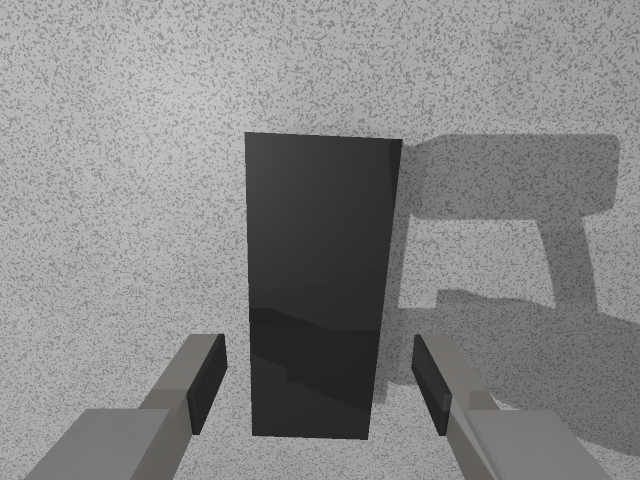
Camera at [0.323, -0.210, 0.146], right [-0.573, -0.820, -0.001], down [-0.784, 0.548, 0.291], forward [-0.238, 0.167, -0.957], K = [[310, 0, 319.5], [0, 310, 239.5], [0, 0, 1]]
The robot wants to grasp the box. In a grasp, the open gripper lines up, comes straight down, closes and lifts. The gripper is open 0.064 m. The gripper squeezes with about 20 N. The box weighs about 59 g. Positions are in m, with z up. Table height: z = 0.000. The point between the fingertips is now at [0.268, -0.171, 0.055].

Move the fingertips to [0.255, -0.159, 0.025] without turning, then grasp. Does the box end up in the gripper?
Yes.

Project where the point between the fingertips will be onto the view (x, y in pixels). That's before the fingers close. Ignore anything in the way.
[313, 341]

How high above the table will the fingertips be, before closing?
0.025 m

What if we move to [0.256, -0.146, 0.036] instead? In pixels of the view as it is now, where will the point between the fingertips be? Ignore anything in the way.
[286, 370]

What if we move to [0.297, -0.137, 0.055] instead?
[187, 340]

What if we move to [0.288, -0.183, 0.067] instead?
[311, 308]

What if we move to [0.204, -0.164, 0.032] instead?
[384, 420]

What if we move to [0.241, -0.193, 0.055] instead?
[411, 373]

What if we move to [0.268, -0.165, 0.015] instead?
[308, 302]
